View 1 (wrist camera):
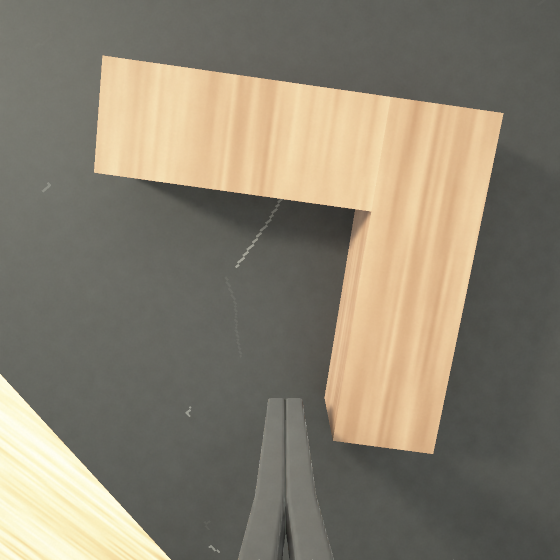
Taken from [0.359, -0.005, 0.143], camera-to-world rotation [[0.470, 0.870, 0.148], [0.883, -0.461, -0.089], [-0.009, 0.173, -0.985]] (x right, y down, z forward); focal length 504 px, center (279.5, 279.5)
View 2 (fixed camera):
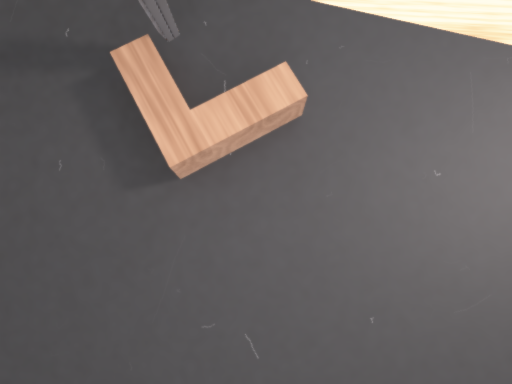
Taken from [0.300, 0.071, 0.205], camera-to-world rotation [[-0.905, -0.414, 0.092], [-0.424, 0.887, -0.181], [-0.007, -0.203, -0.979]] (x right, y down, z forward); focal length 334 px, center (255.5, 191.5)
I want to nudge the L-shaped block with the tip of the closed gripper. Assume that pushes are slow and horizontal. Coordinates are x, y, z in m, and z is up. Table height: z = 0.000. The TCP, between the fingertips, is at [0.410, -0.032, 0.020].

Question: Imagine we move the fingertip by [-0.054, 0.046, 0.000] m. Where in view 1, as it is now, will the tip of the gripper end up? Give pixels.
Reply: [351, 145]

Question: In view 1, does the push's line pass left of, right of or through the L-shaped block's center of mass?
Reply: Through it

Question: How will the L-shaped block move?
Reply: It slides along with almost no turn.
